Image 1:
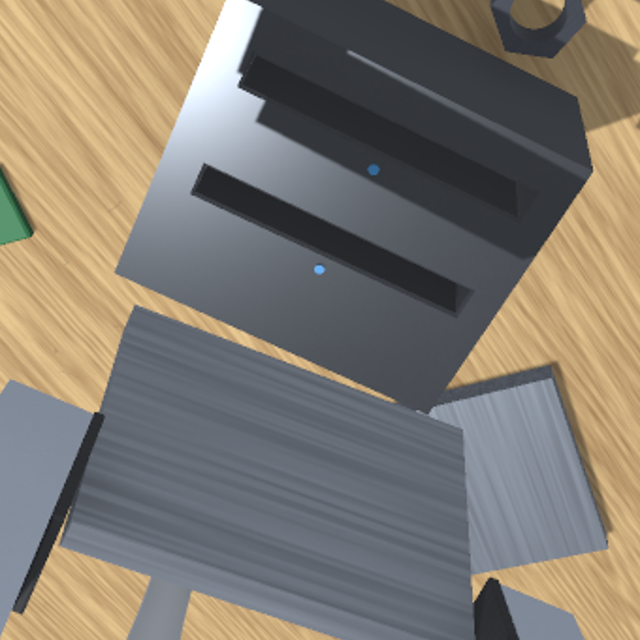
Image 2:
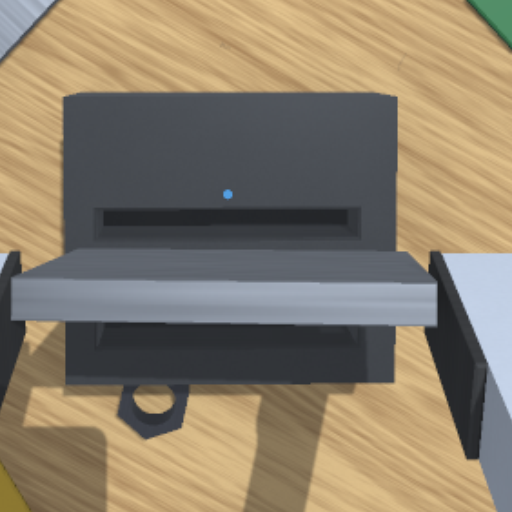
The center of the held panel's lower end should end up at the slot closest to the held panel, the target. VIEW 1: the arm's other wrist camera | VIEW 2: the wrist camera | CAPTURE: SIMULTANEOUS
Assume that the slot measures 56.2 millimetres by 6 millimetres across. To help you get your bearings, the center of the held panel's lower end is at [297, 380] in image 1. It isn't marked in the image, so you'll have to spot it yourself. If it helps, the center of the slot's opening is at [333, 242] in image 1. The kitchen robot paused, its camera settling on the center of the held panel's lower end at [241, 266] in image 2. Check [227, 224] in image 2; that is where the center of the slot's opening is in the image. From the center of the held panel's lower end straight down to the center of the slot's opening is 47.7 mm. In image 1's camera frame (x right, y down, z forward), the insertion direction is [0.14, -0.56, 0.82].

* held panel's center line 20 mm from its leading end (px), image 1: [287, 471]
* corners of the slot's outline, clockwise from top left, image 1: [205, 166], [470, 291], [455, 314], [194, 192]
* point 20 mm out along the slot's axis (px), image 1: [322, 295]
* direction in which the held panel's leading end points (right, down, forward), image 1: [0.08, -0.66, 0.75]
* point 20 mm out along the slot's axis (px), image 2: [230, 239]
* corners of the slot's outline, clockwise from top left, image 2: [96, 210], [358, 209], [358, 237], [96, 238]
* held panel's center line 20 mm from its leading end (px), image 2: [233, 280]
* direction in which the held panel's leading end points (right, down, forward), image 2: [0.08, 0.01, 1.00]
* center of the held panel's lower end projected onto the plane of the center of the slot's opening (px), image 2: [233, 224]
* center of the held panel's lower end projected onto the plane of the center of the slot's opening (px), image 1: [328, 239]

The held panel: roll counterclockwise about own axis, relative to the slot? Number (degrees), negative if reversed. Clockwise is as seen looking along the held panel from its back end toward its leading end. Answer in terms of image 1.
0

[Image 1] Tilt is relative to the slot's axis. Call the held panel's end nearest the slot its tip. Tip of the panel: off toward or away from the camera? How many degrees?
Toward, 6°

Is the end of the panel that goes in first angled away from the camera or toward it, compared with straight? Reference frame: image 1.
toward

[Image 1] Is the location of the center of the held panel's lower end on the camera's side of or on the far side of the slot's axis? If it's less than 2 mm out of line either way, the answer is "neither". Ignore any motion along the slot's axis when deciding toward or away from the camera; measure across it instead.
neither
